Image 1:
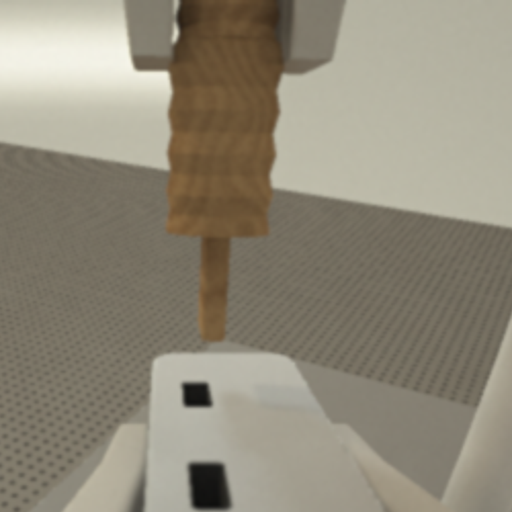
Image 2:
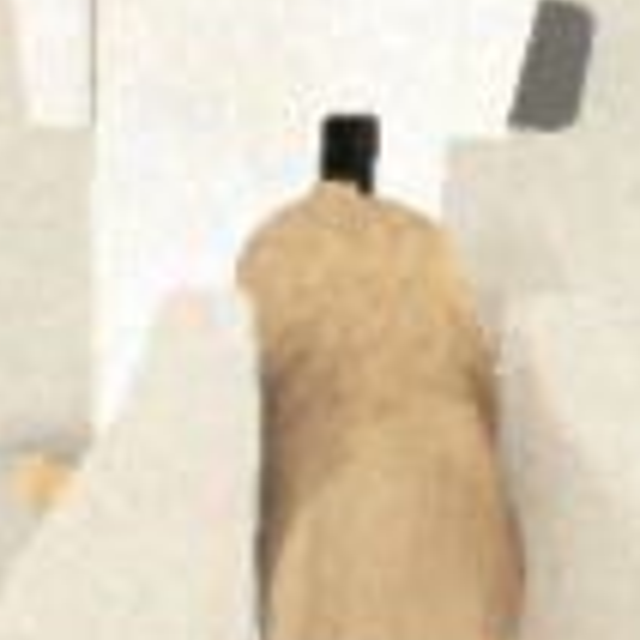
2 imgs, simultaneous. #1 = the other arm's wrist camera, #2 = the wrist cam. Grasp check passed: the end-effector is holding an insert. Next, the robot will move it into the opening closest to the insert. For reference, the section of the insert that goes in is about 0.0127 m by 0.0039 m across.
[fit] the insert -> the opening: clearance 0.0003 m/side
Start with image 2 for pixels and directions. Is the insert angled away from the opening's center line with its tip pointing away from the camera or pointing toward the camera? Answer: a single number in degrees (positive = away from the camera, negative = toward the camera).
1
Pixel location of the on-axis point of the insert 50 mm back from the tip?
(382, 559)
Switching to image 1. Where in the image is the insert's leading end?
(210, 332)
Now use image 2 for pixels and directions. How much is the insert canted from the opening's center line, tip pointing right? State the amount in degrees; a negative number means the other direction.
1
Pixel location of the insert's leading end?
(327, 256)
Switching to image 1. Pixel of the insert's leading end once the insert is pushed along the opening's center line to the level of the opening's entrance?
(208, 390)
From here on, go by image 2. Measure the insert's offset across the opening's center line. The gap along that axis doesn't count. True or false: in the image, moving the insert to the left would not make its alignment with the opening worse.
False
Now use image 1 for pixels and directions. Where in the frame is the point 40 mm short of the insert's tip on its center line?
(224, 55)
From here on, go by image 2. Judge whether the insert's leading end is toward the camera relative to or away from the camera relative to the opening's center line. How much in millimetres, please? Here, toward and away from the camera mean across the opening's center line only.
Away, 1.2 mm
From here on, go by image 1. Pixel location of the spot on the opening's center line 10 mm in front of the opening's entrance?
(197, 338)
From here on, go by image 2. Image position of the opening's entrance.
(346, 191)
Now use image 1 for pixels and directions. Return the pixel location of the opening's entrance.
(196, 394)
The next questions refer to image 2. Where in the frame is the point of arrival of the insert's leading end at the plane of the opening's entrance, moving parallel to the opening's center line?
(317, 212)
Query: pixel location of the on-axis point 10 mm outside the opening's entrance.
(357, 232)
